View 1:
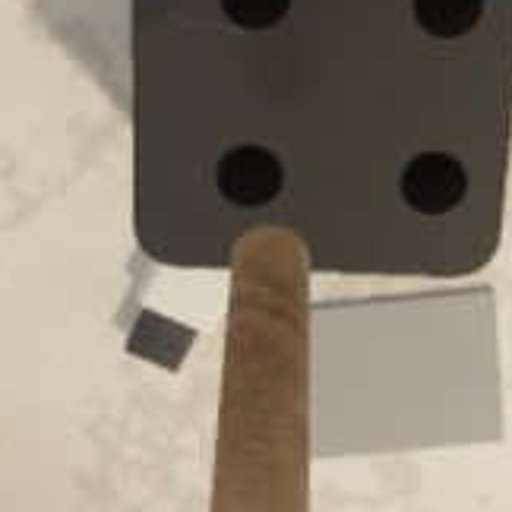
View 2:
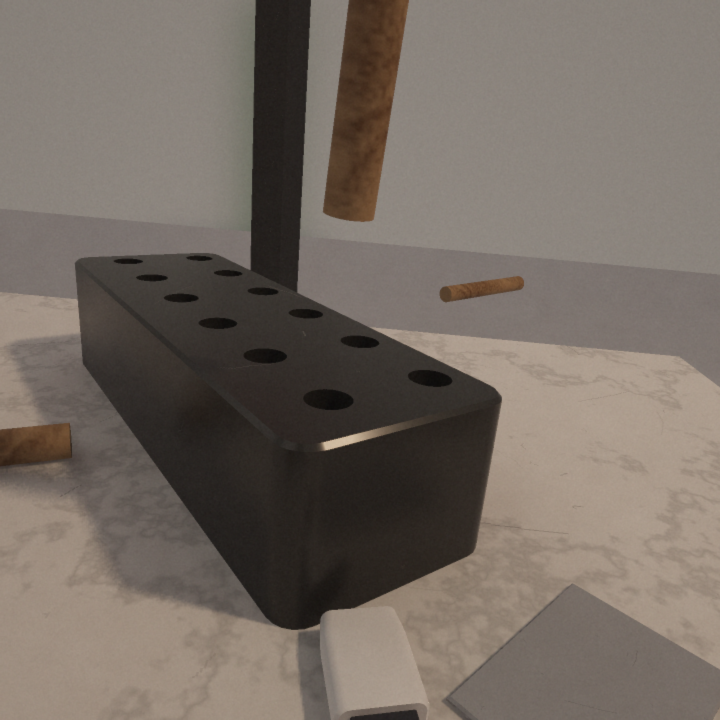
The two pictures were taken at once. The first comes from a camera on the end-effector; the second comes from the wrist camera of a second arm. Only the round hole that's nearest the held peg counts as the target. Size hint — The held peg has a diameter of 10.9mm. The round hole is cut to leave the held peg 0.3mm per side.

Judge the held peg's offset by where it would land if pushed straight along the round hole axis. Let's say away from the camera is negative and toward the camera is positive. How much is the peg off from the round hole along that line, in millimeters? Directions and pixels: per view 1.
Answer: +3.5 mm
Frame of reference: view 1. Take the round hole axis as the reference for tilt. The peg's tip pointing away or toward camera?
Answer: toward
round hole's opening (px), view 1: (249, 176)
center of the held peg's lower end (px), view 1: (270, 258)
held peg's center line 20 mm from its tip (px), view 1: (266, 339)
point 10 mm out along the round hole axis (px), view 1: (247, 199)
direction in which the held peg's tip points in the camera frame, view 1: [-0.01, -0.49, 0.87]
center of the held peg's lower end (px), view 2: (348, 214)
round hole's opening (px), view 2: (328, 399)
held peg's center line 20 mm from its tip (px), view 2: (362, 112)
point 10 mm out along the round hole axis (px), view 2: (331, 357)
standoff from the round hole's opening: 40.1 mm
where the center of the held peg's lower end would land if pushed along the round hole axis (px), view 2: (335, 390)
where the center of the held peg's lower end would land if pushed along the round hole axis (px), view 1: (275, 158)
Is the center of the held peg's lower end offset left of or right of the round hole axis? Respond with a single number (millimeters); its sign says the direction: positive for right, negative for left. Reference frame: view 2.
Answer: 1.5
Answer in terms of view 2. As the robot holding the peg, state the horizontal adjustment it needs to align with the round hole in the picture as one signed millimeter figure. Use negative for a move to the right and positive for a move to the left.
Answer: +1.5 mm
